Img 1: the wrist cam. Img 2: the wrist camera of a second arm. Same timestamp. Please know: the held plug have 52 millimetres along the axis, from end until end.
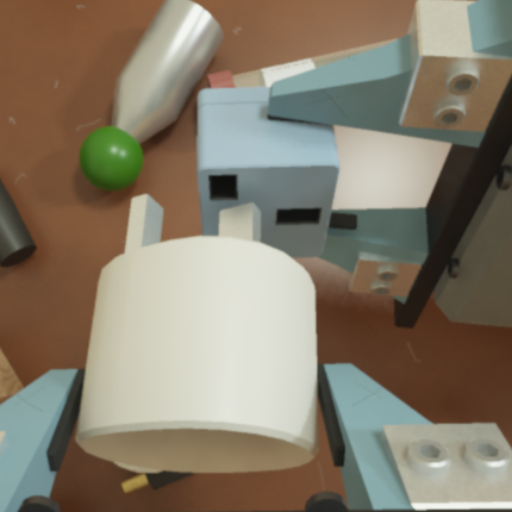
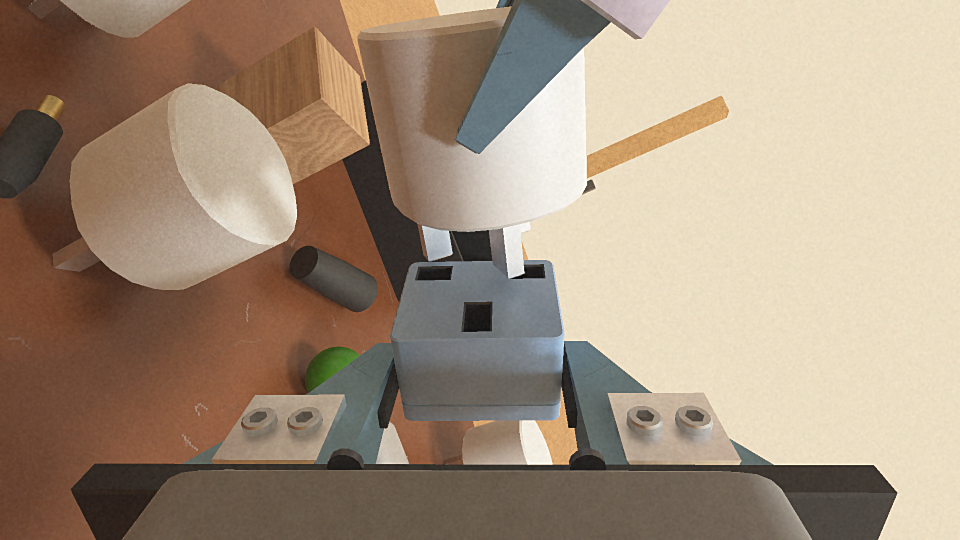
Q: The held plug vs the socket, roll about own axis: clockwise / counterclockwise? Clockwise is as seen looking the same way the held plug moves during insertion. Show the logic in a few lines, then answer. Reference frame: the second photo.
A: Across its tip, its midline runs from [439, 275] to [545, 241]
Matched to the socket, that would run from [436, 263] to [553, 252]
So it's rolled about 26° counterclockwise
Final answer: counterclockwise
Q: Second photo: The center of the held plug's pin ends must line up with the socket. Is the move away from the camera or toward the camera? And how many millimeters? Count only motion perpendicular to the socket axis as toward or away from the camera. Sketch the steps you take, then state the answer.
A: The second photo: tip at [494, 258], socket at [478, 295]
The first photo: tip at [210, 217], socket at [265, 217]
Let g be the gap along the axis, d the offset away from the second photo's camera, and s the offset to the right in the second photo
s ≈ 4.0 mm
In the second photo it looks 8.7 mm out along the axis: 0.82 g + 0.58 d - 0.01 s = 8.7
In the first photo it looks -12.3 mm across the axis (right is positive): -1.0 d + 0.03 s = -12.3
Solving: g = 1.9 mm, d = 12.4 mm
Final answer: toward, 12.4 mm
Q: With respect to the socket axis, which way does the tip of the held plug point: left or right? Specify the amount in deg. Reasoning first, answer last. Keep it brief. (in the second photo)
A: Tip at [494, 258]
50 mm back along its center line: [467, 30]
If it were straight, that would be at [486, 30]
The difference has a component of 19.6 px left
At about 5.24 px/mm, that's 19.6 / 5.24 = 3.7 mm
Its rear end leans asin(3.7 / 50) = 4° that way, so its tip points right
Final answer: right, 4°
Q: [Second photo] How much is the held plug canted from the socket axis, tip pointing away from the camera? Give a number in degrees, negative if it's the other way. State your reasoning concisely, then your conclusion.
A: If it were straight, the held plug would be seen about 59° from end-on
It's seen about 62° from end-on
Its rear end leans 62 - 59 = 3° away from the camera, so its tip points toward the camera
Final answer: -3
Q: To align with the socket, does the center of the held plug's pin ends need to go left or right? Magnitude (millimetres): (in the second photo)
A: left, 4.0 mm
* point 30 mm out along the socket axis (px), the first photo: [272, 334]
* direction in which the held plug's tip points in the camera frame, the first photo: [0.05, -0.90, 0.44]
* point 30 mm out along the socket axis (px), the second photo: [471, 167]
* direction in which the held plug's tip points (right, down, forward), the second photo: [0.12, 0.87, 0.48]
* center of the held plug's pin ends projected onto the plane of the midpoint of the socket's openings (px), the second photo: [494, 265]
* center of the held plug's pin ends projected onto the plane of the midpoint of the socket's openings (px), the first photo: [210, 210]
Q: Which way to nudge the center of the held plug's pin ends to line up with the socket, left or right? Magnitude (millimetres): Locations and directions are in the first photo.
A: right, 12.5 mm
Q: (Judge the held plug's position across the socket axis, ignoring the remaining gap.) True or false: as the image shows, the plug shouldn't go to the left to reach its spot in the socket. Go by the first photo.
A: True
